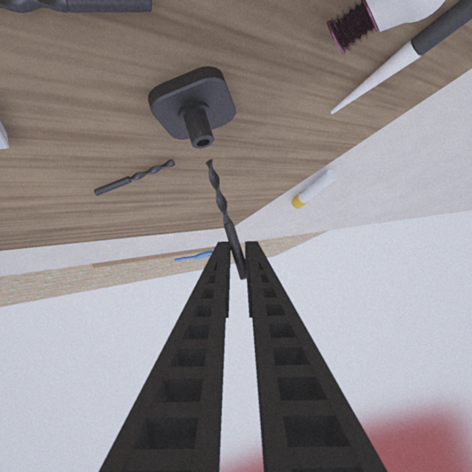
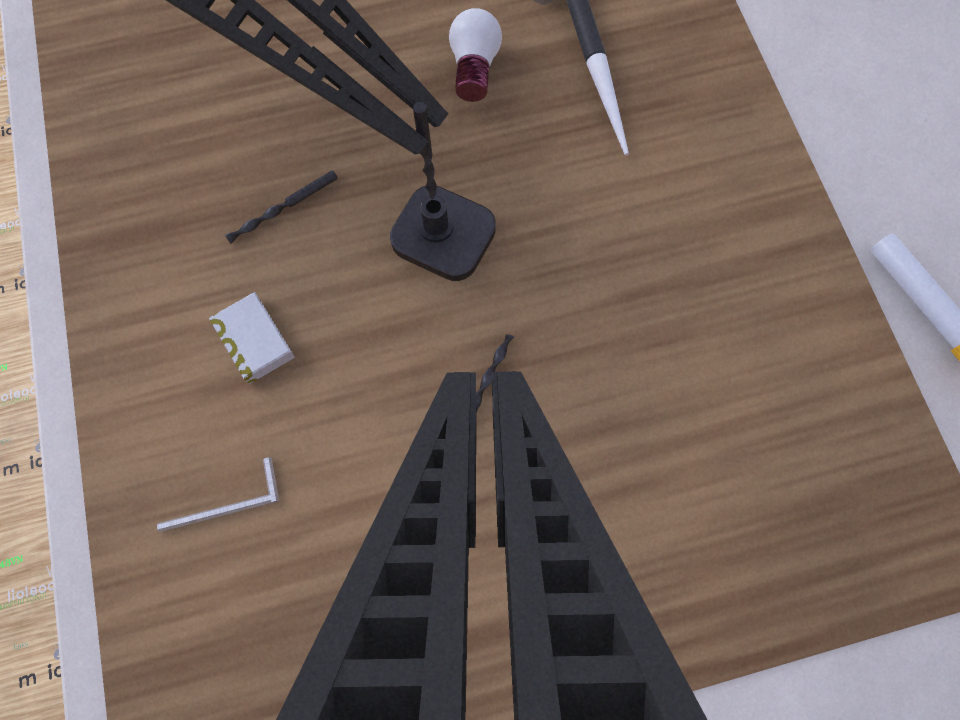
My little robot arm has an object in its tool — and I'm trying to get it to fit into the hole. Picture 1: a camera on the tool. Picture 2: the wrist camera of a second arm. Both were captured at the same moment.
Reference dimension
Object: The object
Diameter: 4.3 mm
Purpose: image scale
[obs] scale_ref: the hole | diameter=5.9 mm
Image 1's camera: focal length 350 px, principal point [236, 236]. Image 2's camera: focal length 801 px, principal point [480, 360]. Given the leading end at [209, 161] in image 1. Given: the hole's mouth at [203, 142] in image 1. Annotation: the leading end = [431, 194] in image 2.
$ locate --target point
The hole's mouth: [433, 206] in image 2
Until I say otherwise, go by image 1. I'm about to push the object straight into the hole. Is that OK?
Yes. It's lined up and straight, so push it straight in.

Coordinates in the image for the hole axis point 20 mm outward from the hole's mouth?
[216, 184]

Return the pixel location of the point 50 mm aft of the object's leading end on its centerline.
[243, 273]

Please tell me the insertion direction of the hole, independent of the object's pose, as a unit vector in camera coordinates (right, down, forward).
[-0.29, -0.93, 0.22]

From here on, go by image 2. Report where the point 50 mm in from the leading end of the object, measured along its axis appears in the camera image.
[420, 111]

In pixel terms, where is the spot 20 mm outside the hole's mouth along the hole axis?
[429, 178]

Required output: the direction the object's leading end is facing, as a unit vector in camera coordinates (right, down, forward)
[0.02, 0.33, 0.94]

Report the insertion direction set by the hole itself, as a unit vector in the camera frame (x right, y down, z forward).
[0.01, 0.33, 0.94]

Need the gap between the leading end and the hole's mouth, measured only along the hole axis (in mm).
9 mm

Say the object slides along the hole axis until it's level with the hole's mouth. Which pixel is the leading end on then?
[433, 206]

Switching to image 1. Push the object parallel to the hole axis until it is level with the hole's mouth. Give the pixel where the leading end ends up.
[203, 142]
